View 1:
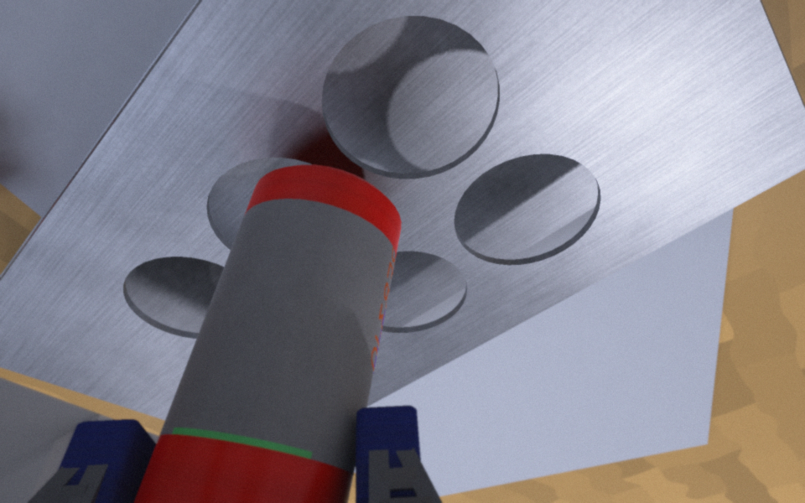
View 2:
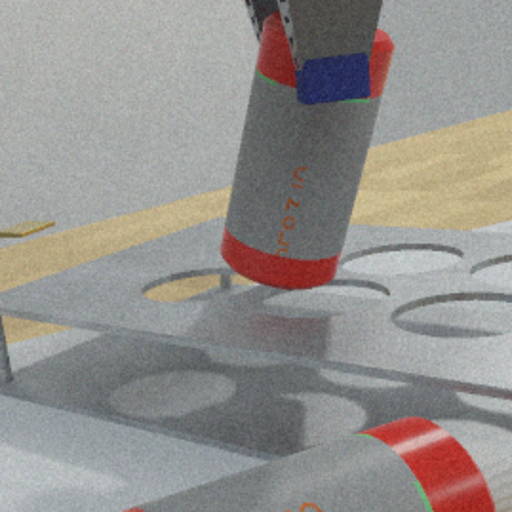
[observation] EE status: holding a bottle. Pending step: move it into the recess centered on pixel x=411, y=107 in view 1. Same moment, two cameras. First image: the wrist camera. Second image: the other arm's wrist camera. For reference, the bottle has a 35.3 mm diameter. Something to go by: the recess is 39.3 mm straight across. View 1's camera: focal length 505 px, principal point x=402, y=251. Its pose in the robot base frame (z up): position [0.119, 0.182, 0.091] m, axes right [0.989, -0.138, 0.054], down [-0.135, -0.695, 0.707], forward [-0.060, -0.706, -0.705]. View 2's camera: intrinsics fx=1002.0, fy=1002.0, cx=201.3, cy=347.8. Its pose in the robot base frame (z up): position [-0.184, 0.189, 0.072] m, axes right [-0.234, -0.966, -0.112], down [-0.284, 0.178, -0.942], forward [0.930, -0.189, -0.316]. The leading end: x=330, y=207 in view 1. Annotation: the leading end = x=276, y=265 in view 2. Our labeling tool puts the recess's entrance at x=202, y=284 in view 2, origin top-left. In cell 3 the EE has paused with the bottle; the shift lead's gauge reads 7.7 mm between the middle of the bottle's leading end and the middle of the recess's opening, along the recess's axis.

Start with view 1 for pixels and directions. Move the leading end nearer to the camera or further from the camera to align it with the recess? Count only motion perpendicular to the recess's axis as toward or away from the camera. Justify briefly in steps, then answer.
View 1: leading end at x=330, y=207, recess at x=411, y=107
View 2: leading end at x=276, y=265, recess at x=202, y=284
Let g be the gap along the axis, d the offset away from view 1's camera, and s the offset to the right in view 1
s ≈ -18.9 mm
In view 1 it looks 20.1 mm out along the axis: 0.49 g + 0.86 d + 0.14 s = 20.1
In view 2 it looks 2.8 mm out along the axis: 0.97 g + 0.01 d + 0.25 s = 2.8
Solving: g = 7.5 mm, d = 22.2 mm
Answer: Nearer

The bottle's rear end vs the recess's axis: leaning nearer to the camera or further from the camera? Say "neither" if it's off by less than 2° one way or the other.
Further

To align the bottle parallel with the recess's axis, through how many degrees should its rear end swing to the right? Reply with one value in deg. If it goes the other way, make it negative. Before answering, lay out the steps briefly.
Leading end at x=330, y=207
50 mm back along its center line: x=269, y=420
If it were straight, that would be at x=316, y=397
The difference has a component of 56.8 px to the left
At about 5.62 px/mm, that's 56.8 / 5.62 = 10.1 mm
Its rear end leans asin(10.1 / 50) = 12° that way, so its leading end points to the right
Answer: 12
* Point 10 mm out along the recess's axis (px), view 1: x=414, y=131
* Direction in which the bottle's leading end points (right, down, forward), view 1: [0.16, -0.85, 0.49]
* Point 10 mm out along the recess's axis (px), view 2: x=198, y=253
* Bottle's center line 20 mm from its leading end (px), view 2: x=290, y=203
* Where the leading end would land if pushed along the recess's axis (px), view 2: x=279, y=290
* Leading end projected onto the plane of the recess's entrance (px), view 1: x=331, y=187

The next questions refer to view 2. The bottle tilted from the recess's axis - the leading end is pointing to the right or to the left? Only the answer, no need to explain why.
Left
